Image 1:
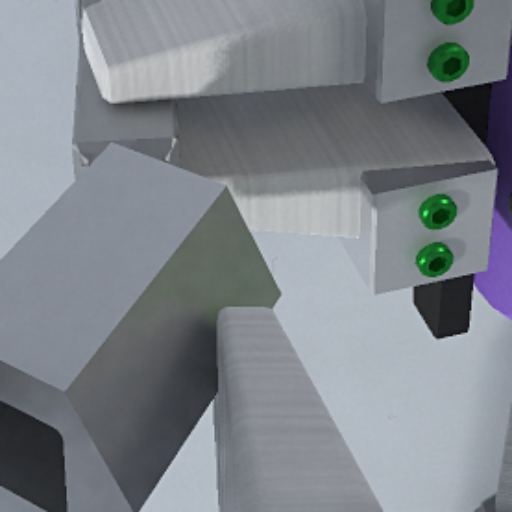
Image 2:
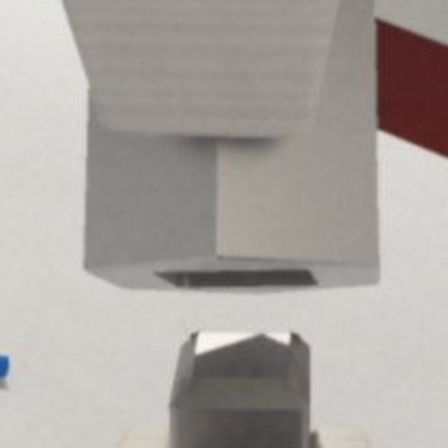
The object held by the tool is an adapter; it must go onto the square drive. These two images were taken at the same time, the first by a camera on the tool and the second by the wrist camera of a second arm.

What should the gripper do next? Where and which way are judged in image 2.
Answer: Tilt the adapter's back end 31° towards the camera, pivoting on its leading end. Roll it 4° counterclockwise, as seen from its back end. Move the adapter 4.5 mm away from the camera. Then slide it straight on.
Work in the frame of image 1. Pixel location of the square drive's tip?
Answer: [128, 192]
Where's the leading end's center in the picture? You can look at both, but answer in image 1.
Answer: [168, 245]
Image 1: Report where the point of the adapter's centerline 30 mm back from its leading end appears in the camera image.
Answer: [12, 441]
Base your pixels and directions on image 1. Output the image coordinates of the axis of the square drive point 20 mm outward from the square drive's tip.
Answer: [127, 315]
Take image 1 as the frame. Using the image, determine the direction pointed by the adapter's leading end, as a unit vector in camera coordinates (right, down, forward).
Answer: [0.52, -0.46, 0.72]
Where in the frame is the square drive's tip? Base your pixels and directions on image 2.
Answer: [242, 355]
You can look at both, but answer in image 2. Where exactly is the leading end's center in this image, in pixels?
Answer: [239, 279]
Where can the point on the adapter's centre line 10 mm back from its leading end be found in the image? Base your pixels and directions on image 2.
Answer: [240, 166]
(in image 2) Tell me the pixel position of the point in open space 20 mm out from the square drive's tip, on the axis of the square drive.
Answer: [238, 150]
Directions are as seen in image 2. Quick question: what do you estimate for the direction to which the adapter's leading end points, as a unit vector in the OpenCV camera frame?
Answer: [0.01, 0.98, -0.20]
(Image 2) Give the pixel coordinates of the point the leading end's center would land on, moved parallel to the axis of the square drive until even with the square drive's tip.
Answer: [241, 379]
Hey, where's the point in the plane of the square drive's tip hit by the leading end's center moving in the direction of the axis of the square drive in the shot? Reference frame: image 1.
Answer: [166, 189]
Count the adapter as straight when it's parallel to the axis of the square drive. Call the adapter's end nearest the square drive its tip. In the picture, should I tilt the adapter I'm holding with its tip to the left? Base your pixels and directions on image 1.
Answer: Yes
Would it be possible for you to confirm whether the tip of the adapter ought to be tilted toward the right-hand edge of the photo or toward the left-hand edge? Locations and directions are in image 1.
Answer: It ought to be tilted toward the left-hand edge.
